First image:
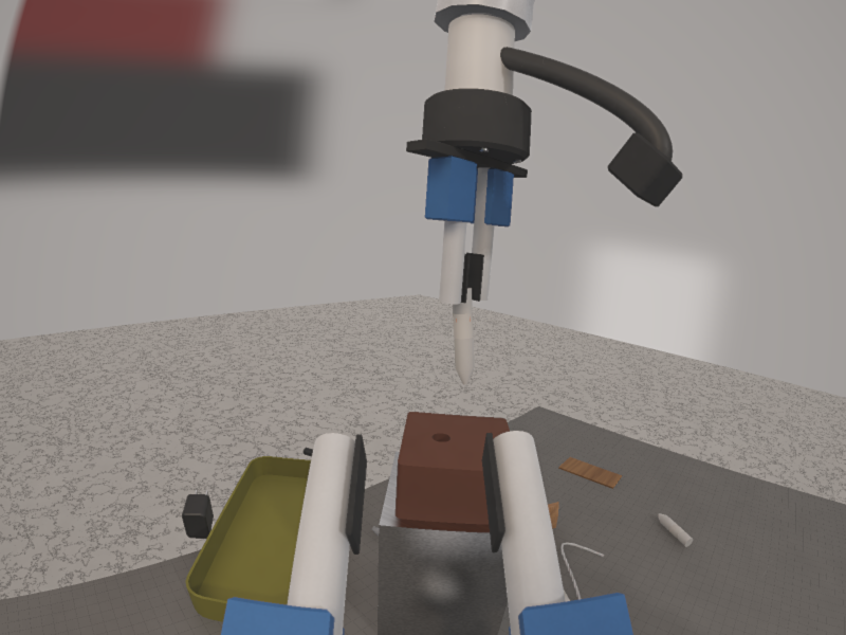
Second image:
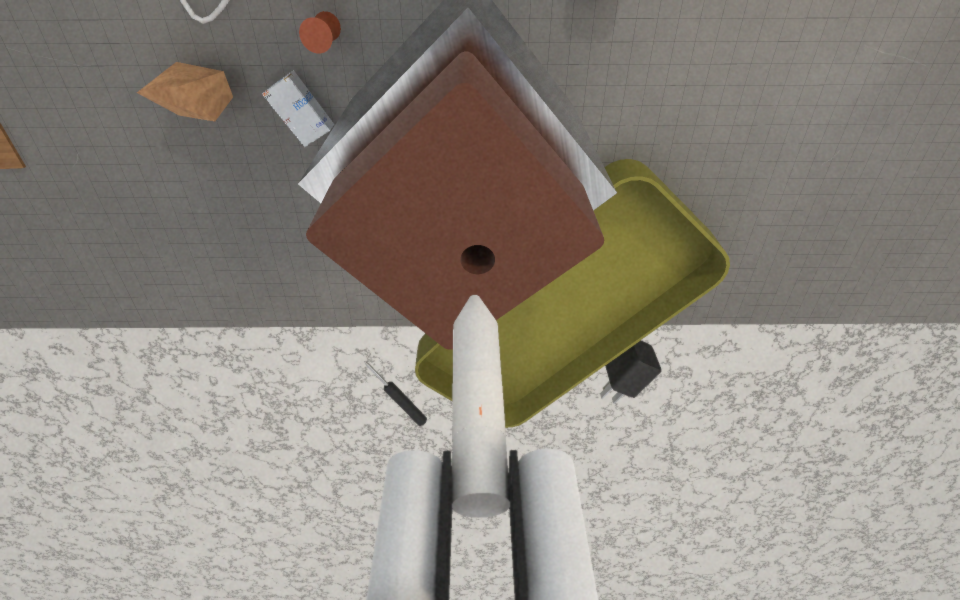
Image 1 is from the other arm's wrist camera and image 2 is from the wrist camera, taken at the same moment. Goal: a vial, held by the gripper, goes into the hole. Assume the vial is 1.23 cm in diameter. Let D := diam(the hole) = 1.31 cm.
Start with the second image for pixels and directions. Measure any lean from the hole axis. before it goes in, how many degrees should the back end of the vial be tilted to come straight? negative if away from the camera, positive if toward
+9°

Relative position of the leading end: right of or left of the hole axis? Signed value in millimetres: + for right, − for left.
-1.1

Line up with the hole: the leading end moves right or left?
right

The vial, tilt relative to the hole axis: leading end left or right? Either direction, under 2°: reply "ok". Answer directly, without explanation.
ok

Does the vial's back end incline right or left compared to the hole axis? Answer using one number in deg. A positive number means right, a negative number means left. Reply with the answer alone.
1

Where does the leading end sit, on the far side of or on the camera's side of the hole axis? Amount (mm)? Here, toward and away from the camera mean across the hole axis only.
camera's side, 15.1 mm

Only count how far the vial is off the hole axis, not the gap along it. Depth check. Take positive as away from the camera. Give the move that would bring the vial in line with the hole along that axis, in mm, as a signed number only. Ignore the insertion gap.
+15.1
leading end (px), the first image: (465, 384)
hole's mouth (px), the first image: (441, 437)
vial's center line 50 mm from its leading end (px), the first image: (462, 306)
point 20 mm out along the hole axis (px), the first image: (443, 411)
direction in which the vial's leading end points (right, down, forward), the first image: [0.05, 0.99, 0.12]
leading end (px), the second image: (474, 298)
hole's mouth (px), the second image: (477, 259)
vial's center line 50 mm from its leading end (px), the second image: (479, 456)
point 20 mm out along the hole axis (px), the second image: (478, 291)
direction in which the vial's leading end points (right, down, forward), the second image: [-0.03, -0.72, 0.70]
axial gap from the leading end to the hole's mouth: 44.7 mm
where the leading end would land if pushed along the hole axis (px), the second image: (474, 224)
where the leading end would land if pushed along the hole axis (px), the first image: (458, 445)

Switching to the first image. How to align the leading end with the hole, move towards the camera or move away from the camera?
away

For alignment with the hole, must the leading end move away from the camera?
yes
